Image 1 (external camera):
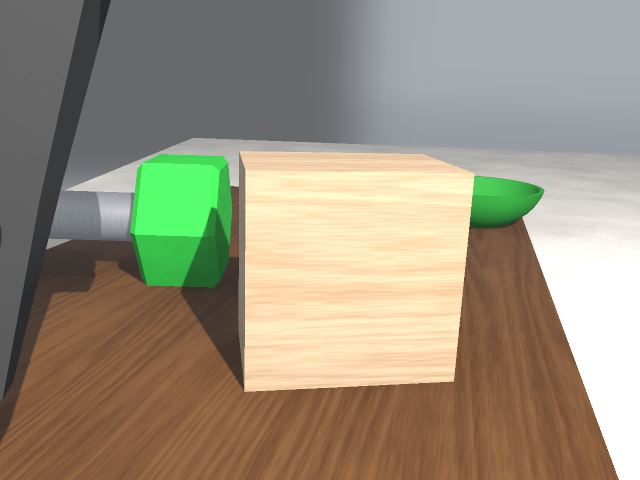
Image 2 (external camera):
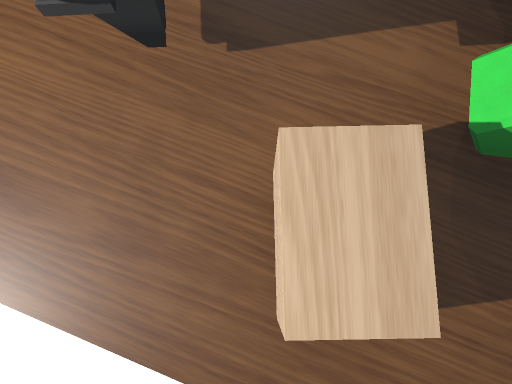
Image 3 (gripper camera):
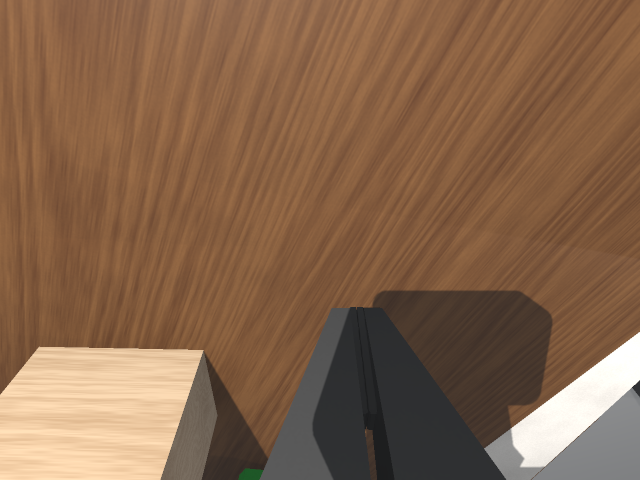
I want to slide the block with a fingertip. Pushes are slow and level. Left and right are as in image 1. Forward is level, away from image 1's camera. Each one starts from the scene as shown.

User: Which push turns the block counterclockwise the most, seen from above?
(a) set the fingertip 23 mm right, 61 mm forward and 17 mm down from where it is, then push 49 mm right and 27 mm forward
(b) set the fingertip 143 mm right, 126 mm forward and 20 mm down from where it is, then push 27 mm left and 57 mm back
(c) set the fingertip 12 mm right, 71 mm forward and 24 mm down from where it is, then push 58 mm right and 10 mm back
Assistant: (c)

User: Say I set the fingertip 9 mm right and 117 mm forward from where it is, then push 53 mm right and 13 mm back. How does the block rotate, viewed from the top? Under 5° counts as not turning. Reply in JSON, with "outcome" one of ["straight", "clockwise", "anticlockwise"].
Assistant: {"outcome": "clockwise"}

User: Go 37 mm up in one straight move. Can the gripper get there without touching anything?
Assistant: Yes
